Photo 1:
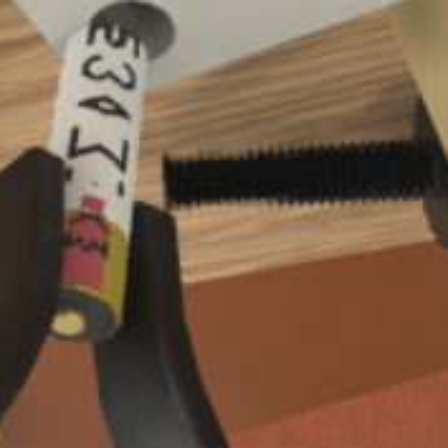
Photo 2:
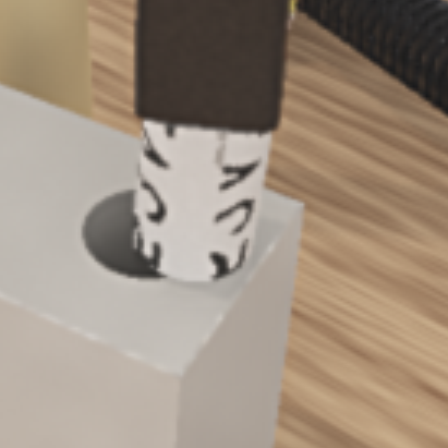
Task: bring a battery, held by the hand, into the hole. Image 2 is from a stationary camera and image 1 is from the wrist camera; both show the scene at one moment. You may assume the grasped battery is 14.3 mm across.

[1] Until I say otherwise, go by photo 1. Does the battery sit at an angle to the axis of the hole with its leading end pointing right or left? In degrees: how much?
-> 5 degrees right
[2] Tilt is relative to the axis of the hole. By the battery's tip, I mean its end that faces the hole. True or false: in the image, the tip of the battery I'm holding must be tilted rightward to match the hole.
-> False
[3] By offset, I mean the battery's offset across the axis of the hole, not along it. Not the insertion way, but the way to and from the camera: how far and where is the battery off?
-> 3.8 mm too far from the camera
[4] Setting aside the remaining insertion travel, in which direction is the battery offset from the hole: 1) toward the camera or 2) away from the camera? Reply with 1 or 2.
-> 2
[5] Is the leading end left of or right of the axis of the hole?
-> Left
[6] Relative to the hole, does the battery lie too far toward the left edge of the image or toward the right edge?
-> It lies too far toward the left edge.
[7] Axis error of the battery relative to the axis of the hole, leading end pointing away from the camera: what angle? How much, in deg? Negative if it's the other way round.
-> 1
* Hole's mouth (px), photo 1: (131, 33)
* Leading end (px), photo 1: (106, 53)
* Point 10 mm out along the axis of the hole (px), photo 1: (131, 75)
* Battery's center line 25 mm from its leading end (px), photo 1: (89, 167)
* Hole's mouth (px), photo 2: (145, 232)
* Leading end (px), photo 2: (192, 236)
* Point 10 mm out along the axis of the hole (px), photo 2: (148, 172)
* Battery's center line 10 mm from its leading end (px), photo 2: (200, 180)
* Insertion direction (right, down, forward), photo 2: [0.02, 0.74, 0.67]
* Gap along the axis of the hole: 1.1 mm
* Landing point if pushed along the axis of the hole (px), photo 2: (192, 243)
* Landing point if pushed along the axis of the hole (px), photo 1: (106, 48)
